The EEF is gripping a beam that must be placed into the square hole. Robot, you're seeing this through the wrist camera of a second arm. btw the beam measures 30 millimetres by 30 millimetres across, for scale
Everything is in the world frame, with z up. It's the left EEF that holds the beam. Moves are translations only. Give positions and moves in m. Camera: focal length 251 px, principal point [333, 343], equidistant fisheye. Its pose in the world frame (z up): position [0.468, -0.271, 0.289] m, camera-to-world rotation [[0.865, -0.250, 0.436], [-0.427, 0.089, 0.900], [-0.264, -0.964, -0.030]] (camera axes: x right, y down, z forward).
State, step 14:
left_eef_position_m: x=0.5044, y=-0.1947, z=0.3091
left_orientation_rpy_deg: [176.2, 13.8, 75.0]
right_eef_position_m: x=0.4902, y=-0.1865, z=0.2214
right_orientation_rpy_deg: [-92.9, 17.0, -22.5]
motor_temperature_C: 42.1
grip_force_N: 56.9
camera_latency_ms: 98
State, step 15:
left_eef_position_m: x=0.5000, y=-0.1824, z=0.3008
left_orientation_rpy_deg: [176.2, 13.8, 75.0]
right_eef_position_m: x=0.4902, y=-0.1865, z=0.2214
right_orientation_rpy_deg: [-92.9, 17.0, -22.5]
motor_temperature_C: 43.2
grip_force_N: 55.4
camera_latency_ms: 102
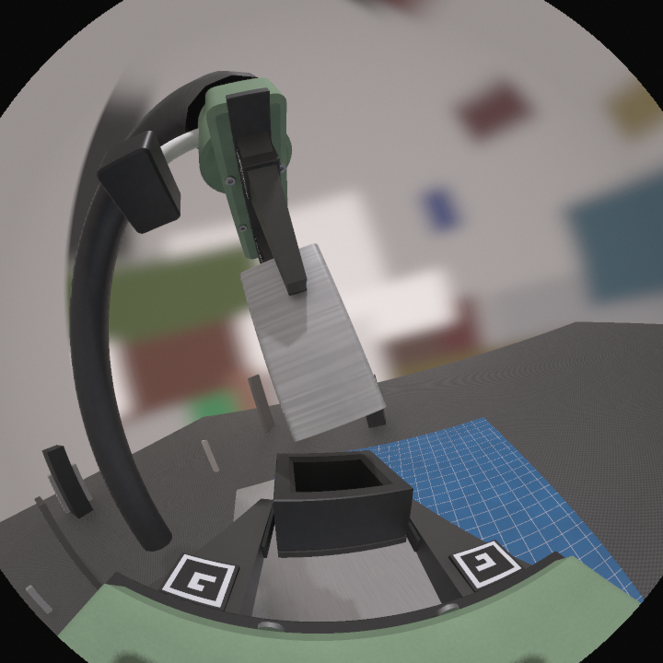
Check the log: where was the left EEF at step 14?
x=0.5044, y=-0.1947, z=0.3091

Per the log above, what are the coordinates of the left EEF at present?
x=0.5000, y=-0.1824, z=0.3008

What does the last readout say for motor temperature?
43.2 C
